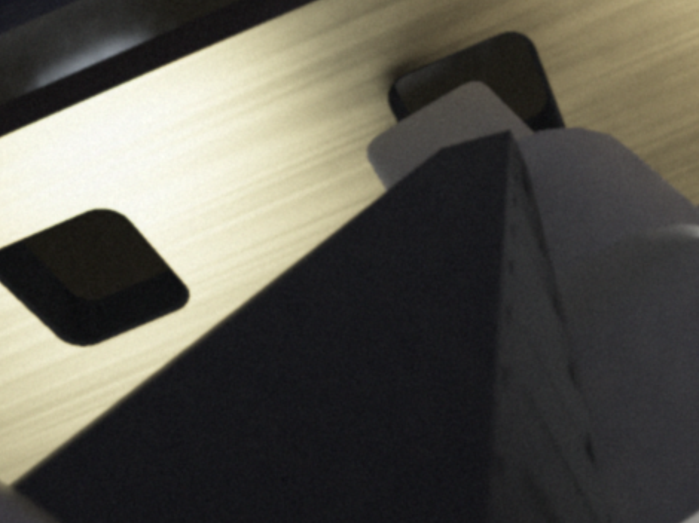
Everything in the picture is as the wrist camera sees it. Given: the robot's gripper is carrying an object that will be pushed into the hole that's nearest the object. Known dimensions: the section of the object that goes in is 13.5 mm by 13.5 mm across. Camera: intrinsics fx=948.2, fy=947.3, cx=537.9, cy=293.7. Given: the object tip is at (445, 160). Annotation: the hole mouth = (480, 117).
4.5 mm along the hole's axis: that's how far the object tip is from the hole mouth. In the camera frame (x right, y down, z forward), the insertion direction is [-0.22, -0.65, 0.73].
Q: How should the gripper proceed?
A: Swing the object's rear end 13.9° left, pivoting on its tip. Shift the object 4.6 mm right and 0.8 mm toward the camera. Then slide it straight in.
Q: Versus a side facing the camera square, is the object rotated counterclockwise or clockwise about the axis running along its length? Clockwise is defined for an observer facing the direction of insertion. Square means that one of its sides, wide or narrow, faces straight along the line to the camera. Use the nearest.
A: Clockwise
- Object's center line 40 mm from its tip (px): (655, 418)
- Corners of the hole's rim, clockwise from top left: (384, 87), (523, 28), (568, 144), (442, 197)
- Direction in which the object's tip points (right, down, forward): [-0.44, -0.55, 0.71]
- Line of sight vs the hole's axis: 32.3°
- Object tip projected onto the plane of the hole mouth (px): (439, 136)
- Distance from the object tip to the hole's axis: 4.7 mm
